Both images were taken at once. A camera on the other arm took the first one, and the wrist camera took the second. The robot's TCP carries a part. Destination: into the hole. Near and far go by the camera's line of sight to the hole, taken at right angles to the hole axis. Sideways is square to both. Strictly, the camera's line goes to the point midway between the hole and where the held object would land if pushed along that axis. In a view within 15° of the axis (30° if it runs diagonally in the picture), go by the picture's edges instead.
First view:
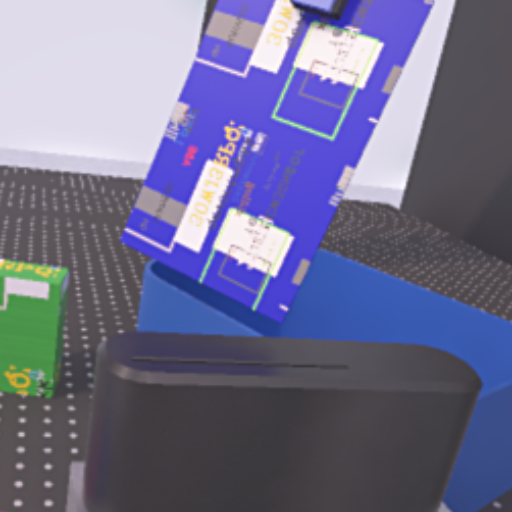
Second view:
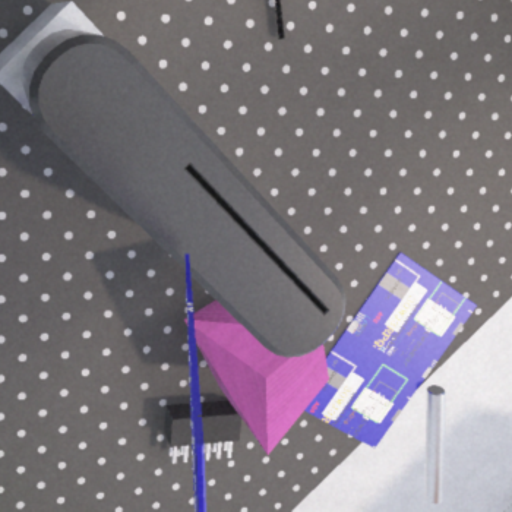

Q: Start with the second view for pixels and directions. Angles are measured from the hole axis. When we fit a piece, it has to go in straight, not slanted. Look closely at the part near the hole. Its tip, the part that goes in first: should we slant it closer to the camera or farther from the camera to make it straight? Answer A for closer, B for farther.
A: A
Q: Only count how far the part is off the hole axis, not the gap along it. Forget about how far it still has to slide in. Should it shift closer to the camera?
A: Yes
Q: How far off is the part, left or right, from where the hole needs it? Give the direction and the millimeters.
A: 31 mm left
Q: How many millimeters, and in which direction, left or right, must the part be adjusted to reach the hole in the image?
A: 31 mm, right
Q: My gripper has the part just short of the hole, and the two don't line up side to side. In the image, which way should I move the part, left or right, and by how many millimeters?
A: Right, 31 mm
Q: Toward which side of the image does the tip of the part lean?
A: Right
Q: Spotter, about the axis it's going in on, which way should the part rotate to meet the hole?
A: Counterclockwise
